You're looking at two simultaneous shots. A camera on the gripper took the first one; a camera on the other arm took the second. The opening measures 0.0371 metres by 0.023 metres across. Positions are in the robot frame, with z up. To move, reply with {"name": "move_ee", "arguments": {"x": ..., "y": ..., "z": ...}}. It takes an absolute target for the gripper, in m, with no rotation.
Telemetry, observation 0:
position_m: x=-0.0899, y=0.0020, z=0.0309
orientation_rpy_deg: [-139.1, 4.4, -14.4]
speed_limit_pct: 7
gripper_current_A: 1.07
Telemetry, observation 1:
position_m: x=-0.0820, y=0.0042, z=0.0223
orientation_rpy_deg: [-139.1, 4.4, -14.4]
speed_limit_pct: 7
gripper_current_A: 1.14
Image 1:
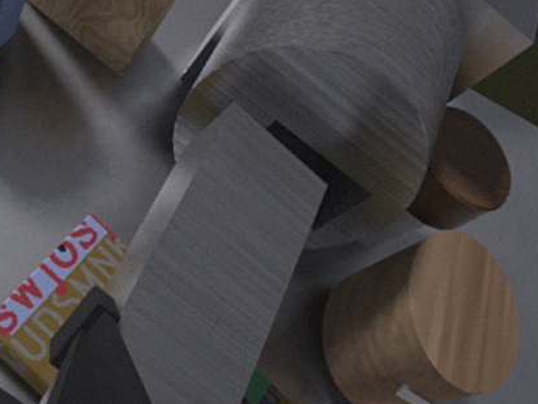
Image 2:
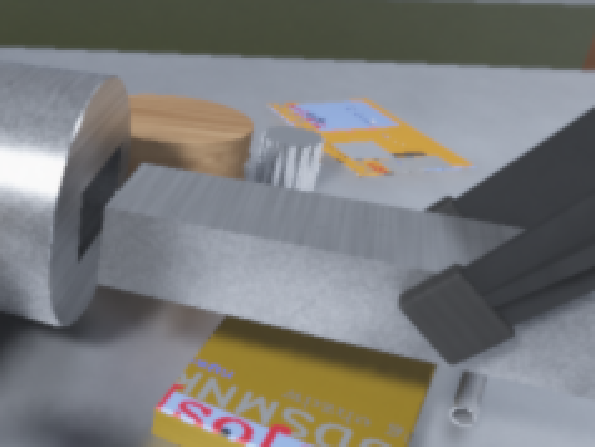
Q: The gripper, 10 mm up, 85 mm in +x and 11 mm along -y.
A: {"name": "move_ee", "arguments": {"x": 0.0030, "y": -0.0068, "z": 0.0323}}

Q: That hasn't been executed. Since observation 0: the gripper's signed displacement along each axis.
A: x=0.0079, y=0.0022, z=-0.0086

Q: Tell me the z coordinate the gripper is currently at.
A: 0.0223
